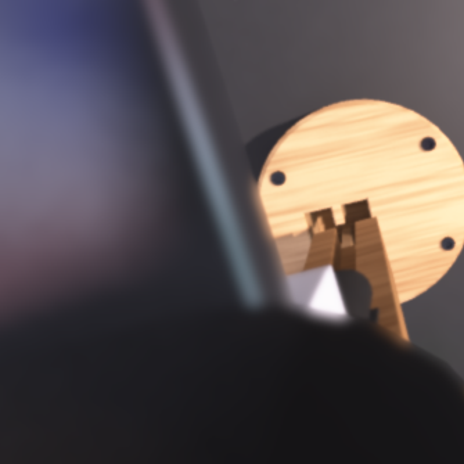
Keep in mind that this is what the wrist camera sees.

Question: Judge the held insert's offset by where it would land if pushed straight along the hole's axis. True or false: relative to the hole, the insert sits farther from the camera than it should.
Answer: False

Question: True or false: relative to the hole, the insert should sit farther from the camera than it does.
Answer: True

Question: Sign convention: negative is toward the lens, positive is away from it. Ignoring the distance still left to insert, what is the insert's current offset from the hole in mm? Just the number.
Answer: -1

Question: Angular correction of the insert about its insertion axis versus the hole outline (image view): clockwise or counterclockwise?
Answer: clockwise

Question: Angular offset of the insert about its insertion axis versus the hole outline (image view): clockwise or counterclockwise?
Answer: counterclockwise

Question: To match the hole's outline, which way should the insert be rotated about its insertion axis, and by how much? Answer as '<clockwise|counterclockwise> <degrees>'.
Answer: clockwise 3

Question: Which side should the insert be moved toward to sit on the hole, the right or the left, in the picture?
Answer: left

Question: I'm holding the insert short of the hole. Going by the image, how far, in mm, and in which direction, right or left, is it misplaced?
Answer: 5 mm, right
